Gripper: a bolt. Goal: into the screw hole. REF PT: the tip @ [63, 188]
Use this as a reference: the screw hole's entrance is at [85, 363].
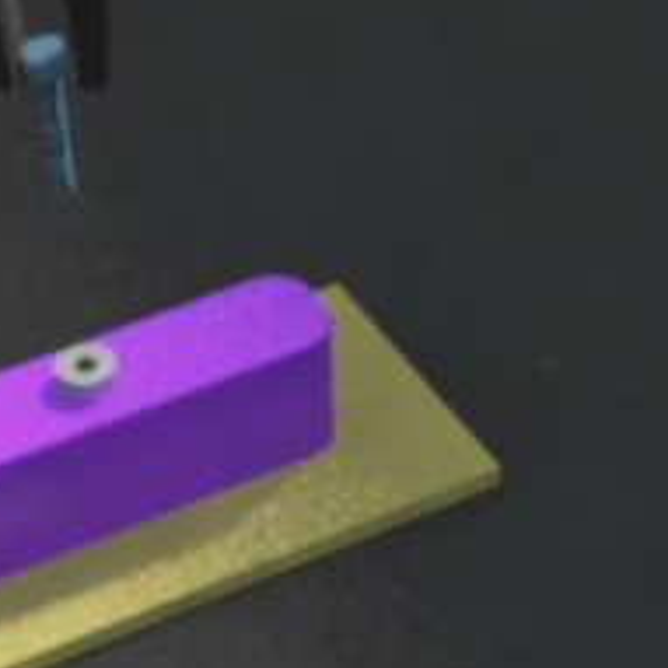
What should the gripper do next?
It's lined up and straight, so guide it straight in.
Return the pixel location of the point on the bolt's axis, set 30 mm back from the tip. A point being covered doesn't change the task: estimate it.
[47, 57]
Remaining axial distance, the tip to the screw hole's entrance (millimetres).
44.4 mm
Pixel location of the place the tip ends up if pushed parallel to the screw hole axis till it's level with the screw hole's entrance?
[85, 363]
